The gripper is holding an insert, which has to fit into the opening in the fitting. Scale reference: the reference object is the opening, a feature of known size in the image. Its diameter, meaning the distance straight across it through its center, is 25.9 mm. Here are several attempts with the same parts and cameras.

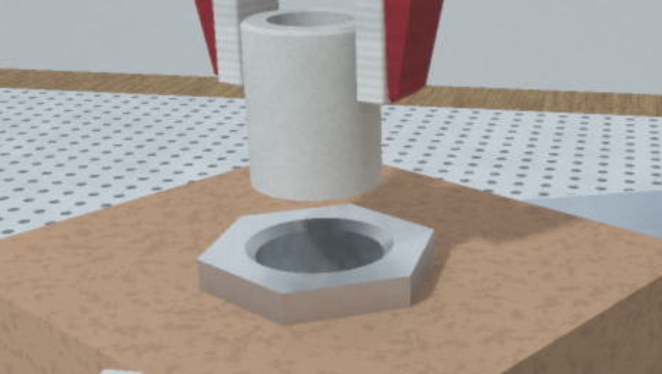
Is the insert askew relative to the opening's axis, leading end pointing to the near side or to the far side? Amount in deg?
0 degrees
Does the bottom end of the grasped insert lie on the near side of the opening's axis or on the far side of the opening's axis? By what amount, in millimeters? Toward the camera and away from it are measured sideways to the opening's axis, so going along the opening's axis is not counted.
0.0 mm
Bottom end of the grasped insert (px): (316, 178)
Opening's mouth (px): (319, 243)
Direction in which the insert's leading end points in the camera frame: [0.01, 0.92, 0.38]

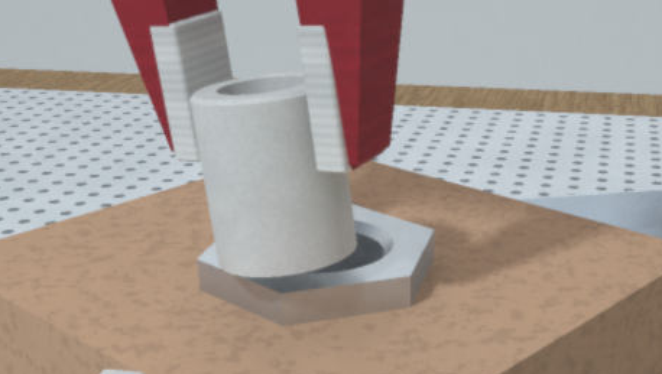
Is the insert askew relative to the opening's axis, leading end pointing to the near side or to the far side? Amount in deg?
Near side, 4 degrees
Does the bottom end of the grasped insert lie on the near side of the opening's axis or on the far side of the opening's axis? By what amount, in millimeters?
Near side, 15.5 mm
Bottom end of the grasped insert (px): (287, 251)
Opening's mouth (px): (319, 243)
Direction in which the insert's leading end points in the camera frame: [0.11, 0.94, 0.33]
